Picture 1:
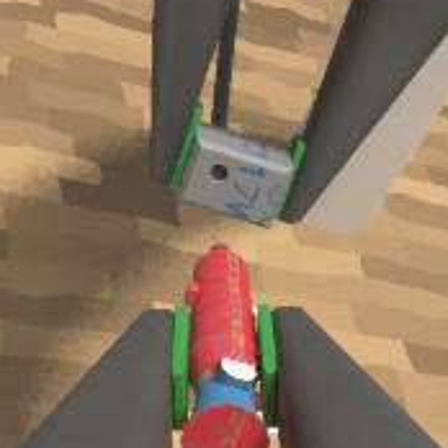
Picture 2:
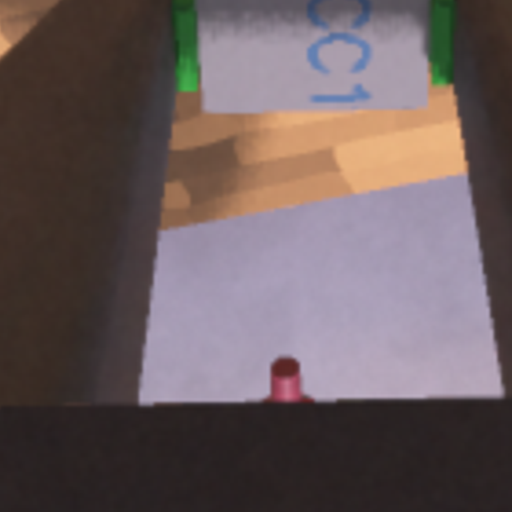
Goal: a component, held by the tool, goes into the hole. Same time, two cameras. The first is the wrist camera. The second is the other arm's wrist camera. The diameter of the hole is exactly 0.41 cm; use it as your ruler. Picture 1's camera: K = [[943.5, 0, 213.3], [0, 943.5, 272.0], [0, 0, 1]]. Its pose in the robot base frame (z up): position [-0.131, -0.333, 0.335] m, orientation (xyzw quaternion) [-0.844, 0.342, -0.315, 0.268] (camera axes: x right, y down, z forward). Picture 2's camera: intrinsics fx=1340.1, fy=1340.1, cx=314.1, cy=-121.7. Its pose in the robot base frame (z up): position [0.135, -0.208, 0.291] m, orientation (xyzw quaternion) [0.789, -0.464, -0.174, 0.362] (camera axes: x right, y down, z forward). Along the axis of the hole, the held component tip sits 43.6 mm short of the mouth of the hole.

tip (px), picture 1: [220, 251]
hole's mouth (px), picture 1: [219, 173]
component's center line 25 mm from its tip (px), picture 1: [222, 315]
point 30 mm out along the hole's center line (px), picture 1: [220, 223]
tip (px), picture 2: [285, 367]
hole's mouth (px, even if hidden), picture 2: [274, 84]
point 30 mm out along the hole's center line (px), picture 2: [282, 287]
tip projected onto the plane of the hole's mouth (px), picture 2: [274, 84]
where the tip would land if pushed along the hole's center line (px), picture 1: [219, 173]
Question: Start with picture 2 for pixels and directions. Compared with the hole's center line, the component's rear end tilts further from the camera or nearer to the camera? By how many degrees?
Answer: Hard to tell from this view: somewhere between 21.0° nearer and 8.0° further. I'd look again from closer, or from another side.
